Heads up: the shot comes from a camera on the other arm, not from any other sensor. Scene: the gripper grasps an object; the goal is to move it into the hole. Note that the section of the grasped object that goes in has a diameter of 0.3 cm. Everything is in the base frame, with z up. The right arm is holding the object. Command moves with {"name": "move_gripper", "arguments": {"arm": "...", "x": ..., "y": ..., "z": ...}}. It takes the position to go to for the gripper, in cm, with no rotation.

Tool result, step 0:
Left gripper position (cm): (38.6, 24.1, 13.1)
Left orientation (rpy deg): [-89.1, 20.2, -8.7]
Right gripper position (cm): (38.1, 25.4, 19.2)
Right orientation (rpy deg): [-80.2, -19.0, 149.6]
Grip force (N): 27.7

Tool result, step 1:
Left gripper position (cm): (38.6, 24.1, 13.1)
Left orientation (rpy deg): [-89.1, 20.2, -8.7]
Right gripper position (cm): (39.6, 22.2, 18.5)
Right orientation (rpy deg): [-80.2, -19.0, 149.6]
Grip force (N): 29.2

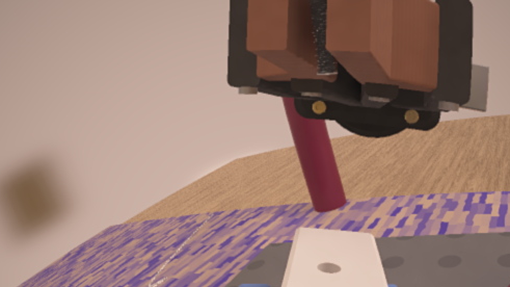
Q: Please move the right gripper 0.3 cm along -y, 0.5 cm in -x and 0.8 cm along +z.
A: {"name": "move_gripper", "arguments": {"arm": "right", "x": 39.1, "y": 21.9, "z": 19.3}}
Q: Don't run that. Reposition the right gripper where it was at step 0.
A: {"name": "move_gripper", "arguments": {"arm": "right", "x": 38.1, "y": 25.4, "z": 19.2}}
